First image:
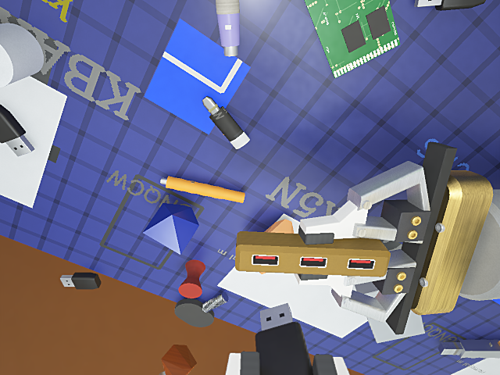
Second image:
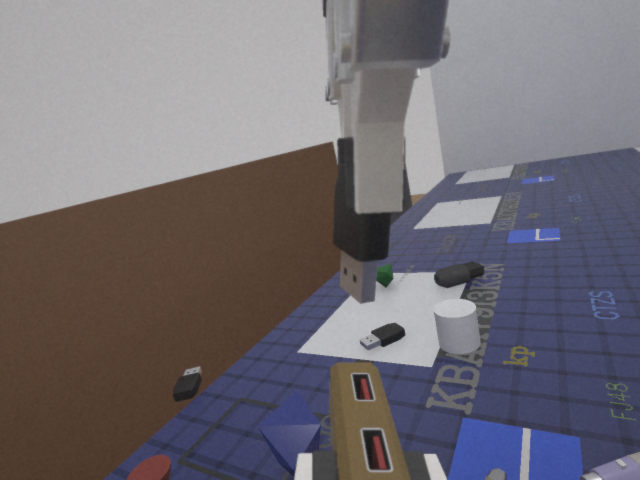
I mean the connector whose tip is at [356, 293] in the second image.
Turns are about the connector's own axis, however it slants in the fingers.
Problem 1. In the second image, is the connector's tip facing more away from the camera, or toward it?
away
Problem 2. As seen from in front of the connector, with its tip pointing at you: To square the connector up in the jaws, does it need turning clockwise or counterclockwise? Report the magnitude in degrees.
21.5 degrees counterclockwise
